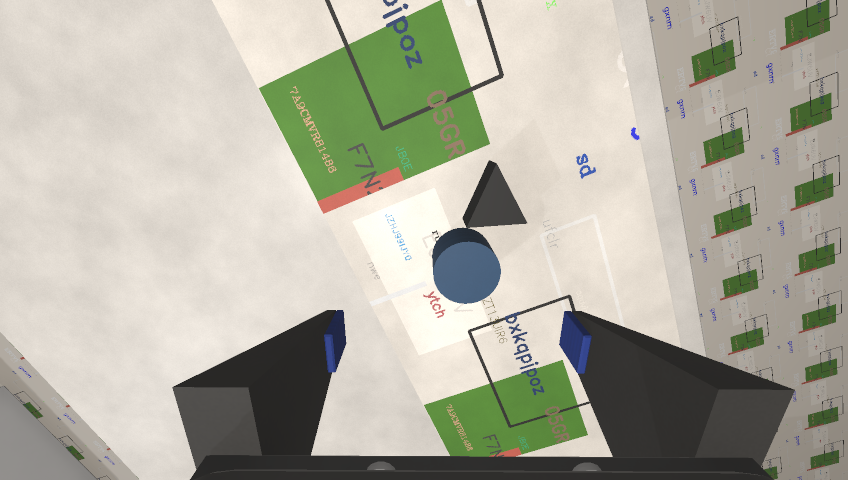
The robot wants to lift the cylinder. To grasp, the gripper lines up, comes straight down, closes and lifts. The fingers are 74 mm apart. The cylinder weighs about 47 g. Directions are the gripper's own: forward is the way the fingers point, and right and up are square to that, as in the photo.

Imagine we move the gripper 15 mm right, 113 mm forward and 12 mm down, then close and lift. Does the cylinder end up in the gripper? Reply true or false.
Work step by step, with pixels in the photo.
Open fingertips: (407, 248) and (515, 249)
Their height above the table: 22 mm
Way in: clear.
The fingers overlap it by 11 mm from their tips.
Width at the pads: 41 mm
Once gripped, the pads press on it about 25° from head-on.
Weight: about 47 g
Center of mass: (464, 264), 14 mm horizontally from the middle of where it's gripped
The pads can hold that.
Answer: true
